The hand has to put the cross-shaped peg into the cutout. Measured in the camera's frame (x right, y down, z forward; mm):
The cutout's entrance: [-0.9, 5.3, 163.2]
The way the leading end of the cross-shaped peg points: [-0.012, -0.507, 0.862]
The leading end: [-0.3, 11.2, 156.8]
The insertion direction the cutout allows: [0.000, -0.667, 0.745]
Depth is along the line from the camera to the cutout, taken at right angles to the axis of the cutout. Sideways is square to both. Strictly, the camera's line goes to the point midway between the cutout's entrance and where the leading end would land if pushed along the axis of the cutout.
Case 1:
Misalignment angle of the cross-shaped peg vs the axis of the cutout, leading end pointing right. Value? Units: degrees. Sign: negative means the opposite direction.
-0.7

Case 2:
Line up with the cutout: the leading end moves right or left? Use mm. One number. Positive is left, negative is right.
0.6

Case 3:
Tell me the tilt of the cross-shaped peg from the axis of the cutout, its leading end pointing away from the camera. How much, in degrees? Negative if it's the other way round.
11.3
